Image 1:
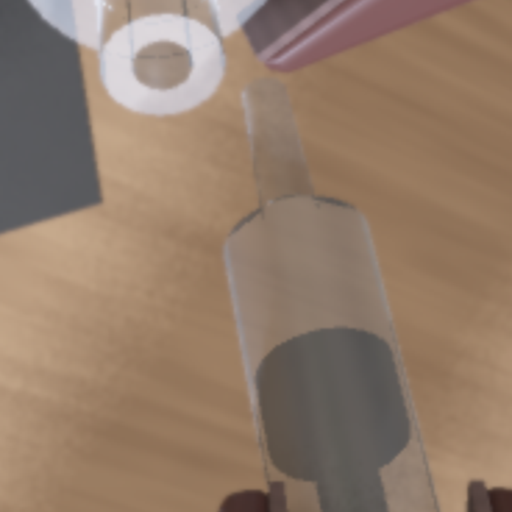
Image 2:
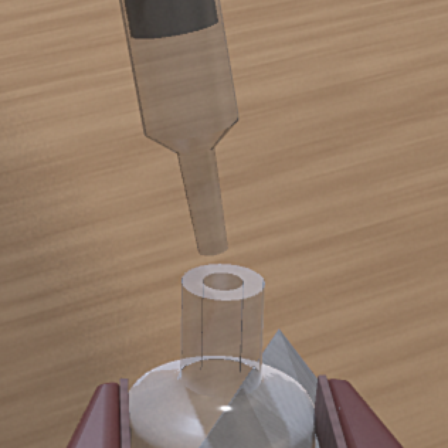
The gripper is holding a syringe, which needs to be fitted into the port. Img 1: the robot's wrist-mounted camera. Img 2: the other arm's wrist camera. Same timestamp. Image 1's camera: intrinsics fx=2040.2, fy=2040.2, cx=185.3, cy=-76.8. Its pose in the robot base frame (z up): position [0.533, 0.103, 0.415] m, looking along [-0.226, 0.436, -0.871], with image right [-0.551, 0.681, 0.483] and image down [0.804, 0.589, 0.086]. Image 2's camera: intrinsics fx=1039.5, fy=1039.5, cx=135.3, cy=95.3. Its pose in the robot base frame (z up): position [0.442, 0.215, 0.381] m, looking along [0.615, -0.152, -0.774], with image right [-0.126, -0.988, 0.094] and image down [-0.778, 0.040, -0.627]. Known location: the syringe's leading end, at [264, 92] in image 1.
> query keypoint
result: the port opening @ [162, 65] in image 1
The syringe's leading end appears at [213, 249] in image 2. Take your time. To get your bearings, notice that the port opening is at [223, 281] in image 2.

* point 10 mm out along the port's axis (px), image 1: [169, 139]
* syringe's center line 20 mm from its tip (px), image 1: [307, 290]
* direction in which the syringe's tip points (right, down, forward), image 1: [-0.13, -0.68, 0.73]
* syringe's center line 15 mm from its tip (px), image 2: [192, 129]
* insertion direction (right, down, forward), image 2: [0.00, 0.96, 0.26]
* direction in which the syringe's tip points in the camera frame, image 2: [0.18, 0.96, 0.22]
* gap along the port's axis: 7.9 mm
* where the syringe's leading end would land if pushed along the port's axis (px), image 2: [211, 310]
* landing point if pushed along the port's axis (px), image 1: [254, 34]
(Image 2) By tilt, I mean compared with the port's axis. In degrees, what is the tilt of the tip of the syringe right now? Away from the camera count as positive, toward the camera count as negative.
-2°
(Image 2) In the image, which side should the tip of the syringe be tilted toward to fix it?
Left
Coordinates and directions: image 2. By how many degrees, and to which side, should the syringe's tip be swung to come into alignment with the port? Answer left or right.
11 degrees, left
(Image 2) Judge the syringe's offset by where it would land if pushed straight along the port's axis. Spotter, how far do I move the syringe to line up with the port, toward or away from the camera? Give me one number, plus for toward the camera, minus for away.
-8.2 mm
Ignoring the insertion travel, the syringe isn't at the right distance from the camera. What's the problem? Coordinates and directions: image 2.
It's too close to the camera.
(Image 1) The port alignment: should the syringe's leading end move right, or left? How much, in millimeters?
8.1 mm left
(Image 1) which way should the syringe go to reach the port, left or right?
left
